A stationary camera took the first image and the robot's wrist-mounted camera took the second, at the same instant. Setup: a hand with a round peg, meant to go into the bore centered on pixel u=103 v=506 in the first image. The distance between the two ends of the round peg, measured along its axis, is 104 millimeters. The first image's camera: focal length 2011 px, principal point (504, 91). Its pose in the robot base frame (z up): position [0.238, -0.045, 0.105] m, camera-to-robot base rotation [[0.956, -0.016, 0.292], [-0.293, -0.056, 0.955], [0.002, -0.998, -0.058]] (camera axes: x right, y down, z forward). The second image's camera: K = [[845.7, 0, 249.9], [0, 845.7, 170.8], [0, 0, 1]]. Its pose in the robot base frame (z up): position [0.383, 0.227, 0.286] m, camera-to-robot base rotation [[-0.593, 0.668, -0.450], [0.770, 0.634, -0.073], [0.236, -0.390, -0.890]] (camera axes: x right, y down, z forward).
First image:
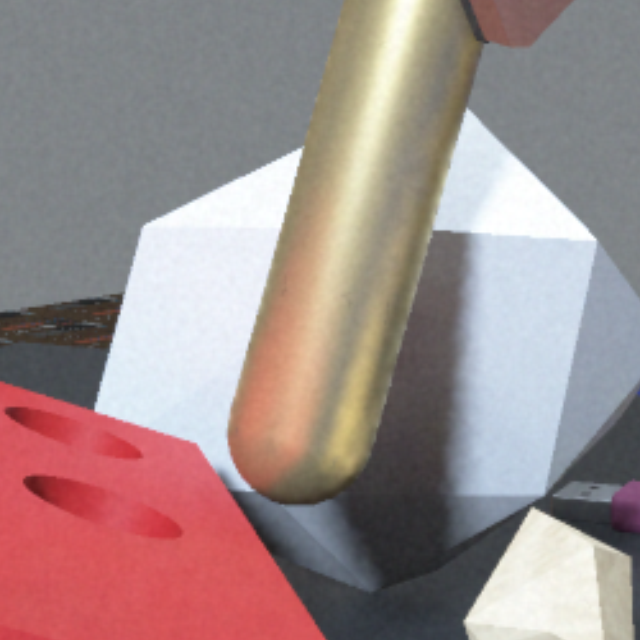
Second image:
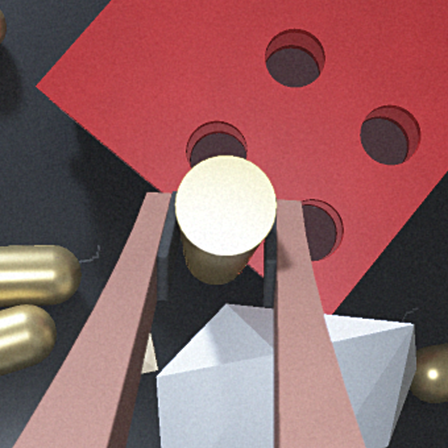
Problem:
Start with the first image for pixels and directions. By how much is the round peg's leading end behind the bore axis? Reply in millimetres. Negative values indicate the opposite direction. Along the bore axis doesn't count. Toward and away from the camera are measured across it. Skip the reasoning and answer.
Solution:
26.9
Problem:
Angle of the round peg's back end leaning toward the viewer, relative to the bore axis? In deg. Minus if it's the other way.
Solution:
1
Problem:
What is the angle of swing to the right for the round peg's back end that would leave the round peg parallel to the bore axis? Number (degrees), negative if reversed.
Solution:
5
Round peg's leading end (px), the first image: (281, 501)
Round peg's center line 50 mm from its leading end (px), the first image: (382, 138)
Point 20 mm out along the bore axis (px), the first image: (163, 347)
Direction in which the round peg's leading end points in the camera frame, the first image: [-0.27, 0.96, -0.02]
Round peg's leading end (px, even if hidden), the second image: (215, 255)
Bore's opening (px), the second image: (216, 150)
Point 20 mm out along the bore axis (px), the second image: (214, 141)
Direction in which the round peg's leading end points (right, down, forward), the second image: [-0.06, 0.19, 0.98]
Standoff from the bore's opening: 2.8 mm
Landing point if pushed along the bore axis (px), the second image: (216, 255)
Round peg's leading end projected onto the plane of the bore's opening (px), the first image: (274, 521)
